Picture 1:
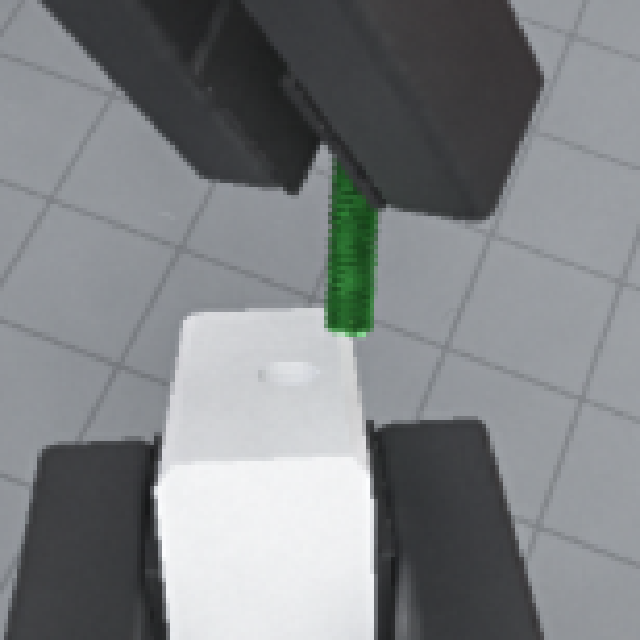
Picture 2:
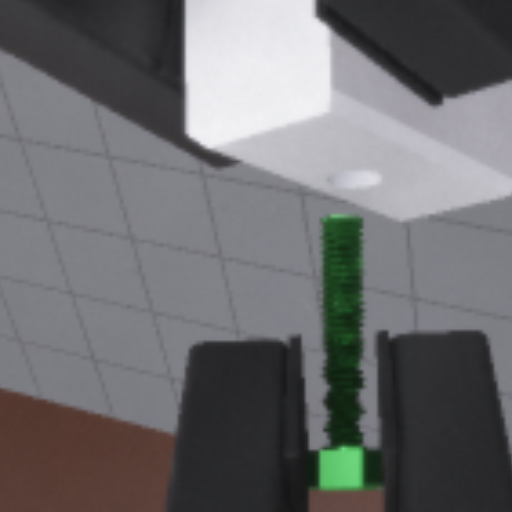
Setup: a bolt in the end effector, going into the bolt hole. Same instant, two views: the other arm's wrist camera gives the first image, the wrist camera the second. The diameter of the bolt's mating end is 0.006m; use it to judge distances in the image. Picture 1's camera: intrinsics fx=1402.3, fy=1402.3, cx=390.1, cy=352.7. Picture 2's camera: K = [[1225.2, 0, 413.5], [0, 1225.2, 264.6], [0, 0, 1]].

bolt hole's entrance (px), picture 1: (288, 373)
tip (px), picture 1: (348, 328)
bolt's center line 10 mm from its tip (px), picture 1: (352, 245)
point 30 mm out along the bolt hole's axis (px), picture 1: (274, 108)
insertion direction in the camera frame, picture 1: [0.02, 0.92, 0.40]
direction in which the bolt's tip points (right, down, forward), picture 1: [-0.06, 0.94, 0.32]
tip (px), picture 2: (341, 219)
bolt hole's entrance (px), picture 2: (354, 179)
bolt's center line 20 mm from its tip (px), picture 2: (343, 368)
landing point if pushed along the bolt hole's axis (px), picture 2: (341, 202)
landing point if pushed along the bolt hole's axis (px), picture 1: (349, 346)

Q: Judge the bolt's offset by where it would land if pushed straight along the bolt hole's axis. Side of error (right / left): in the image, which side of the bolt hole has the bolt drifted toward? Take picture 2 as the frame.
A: Left

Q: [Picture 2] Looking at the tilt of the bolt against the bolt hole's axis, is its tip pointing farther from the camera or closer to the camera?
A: closer

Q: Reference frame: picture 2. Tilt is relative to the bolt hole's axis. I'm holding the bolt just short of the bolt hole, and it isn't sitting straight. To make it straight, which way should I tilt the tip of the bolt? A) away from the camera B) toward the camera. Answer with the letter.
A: A

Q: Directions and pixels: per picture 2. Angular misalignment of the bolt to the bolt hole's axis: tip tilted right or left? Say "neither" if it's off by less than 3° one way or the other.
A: neither

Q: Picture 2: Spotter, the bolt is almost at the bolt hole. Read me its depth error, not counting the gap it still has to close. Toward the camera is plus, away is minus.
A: -10 mm
